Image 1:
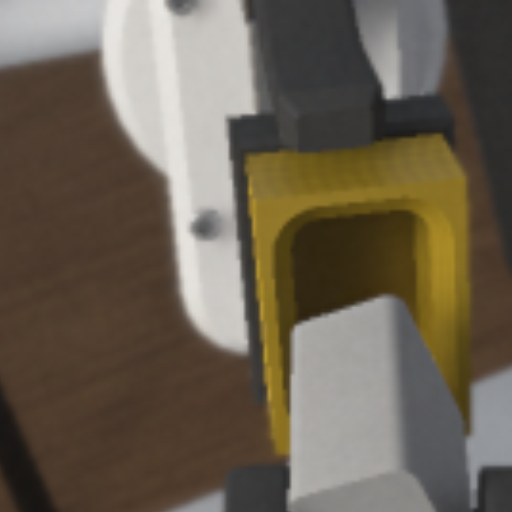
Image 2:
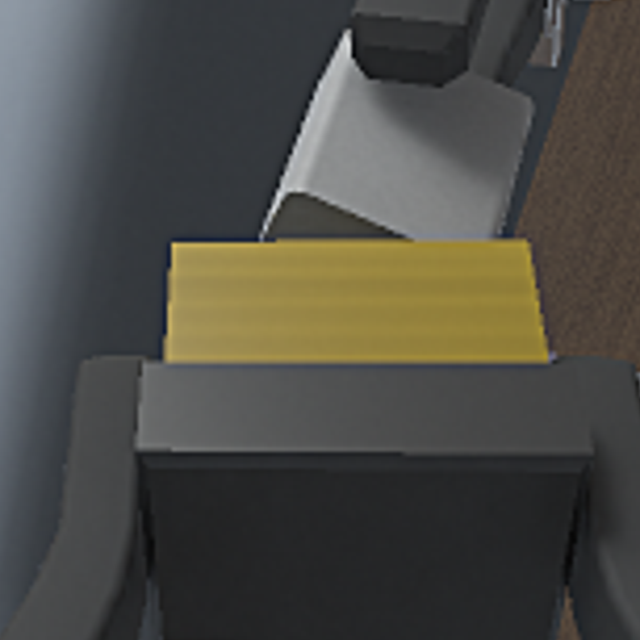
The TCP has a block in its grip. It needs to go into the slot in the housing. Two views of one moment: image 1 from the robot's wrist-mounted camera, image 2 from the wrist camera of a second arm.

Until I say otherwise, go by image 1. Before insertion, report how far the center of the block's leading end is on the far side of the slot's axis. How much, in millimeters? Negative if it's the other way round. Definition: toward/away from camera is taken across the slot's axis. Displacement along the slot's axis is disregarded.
2
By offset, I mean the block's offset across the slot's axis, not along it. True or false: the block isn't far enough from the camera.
False
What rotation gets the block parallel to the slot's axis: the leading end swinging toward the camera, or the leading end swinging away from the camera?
Away
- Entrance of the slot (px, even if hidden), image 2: [344, 330]
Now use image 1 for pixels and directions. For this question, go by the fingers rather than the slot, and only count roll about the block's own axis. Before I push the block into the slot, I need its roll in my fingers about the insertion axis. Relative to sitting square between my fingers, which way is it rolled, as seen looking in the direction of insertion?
Counterclockwise
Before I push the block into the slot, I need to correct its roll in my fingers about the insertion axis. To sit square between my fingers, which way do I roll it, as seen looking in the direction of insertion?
Clockwise
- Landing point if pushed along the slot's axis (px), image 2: [373, 330]
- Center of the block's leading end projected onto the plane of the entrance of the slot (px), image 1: [368, 344]
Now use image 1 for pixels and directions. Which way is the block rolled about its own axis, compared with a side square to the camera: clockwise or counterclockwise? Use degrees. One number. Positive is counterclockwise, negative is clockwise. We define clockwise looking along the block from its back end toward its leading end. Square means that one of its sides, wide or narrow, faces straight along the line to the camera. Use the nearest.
19
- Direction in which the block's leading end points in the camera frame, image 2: [-0.35, 0.73, -0.59]
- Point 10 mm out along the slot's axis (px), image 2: [340, 249]
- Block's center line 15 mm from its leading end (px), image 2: [407, 146]
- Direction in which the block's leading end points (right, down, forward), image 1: [0.09, -0.68, 0.73]
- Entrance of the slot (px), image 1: [367, 322]
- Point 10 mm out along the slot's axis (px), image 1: [380, 367]
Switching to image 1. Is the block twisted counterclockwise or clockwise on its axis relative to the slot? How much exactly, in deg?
20° counterclockwise
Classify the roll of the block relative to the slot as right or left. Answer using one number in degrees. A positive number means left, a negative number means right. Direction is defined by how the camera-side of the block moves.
20
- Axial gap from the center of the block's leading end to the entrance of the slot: 8 mm
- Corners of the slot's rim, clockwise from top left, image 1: [290, 229], [432, 213], [439, 411], [305, 424]
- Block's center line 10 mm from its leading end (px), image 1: [383, 455]
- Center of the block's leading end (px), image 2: [368, 266]
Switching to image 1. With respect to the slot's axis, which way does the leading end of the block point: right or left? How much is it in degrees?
9° right
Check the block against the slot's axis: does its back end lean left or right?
Left
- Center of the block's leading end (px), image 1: [379, 379]
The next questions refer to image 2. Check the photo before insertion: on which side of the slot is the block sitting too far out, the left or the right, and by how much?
The right, 2 mm
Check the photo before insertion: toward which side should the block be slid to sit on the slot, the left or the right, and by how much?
The left, 2 mm
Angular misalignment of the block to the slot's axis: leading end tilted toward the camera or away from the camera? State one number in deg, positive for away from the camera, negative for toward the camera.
5
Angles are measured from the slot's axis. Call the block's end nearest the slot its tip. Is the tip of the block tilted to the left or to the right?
The tip is tilted to the left.
